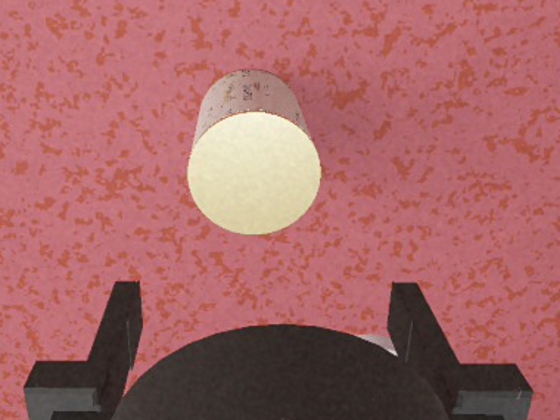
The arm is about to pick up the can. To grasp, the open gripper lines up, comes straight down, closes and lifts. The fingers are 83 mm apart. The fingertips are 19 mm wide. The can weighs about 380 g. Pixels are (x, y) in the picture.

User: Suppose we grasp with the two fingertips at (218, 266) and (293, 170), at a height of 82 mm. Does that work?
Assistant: No
